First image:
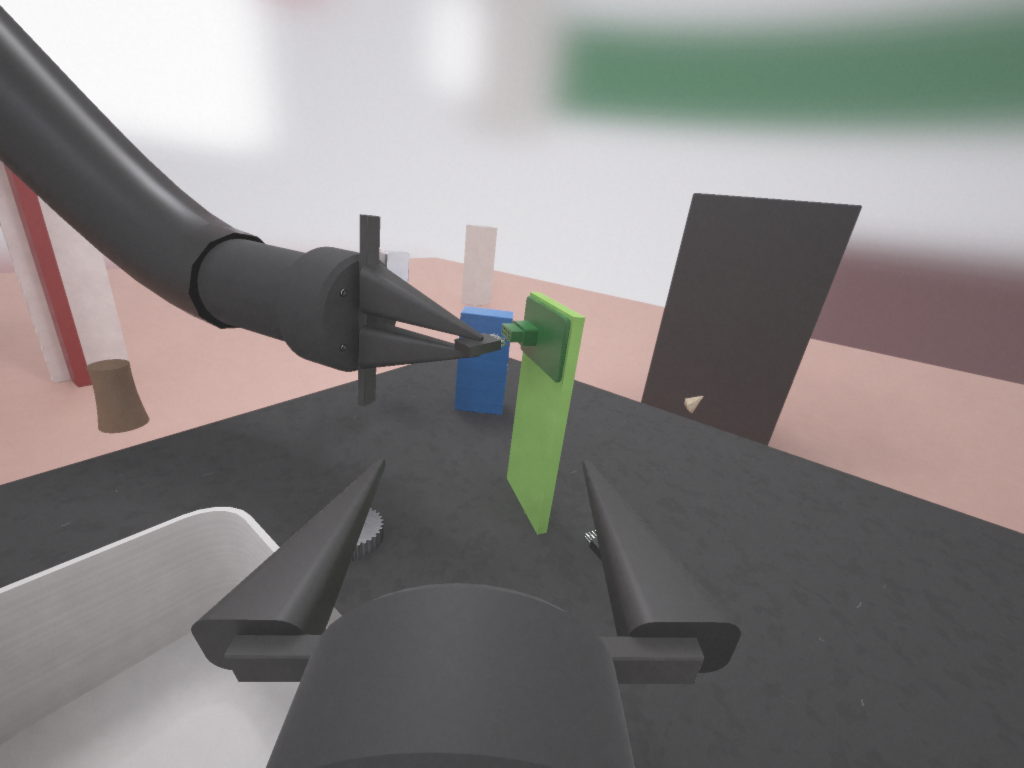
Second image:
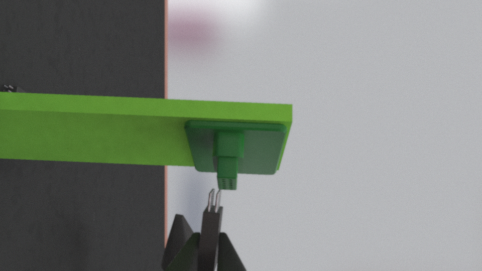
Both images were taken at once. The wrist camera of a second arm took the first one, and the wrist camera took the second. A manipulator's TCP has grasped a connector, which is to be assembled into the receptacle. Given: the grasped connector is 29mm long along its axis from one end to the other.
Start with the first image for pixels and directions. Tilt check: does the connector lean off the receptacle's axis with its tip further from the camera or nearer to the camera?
Further
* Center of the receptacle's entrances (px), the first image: [506, 332]
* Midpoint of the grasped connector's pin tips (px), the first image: [501, 339]
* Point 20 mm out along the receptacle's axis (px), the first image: [474, 332]
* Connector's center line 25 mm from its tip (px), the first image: [467, 346]
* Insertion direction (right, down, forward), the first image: [0.94, -0.03, 0.35]
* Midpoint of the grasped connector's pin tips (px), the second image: [215, 191]
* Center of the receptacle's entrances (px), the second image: [227, 184]
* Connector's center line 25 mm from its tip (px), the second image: [208, 258]
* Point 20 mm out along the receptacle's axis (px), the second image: [224, 239]
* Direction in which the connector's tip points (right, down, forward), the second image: [0.11, -0.99, -0.01]
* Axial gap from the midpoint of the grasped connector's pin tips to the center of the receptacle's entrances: 2.7 mm
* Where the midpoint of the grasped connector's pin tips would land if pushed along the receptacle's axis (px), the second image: [216, 183]
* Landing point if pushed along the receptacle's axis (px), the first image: [505, 339]

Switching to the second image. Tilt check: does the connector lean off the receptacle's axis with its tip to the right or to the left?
Right

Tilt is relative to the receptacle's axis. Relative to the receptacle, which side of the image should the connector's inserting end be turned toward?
Left
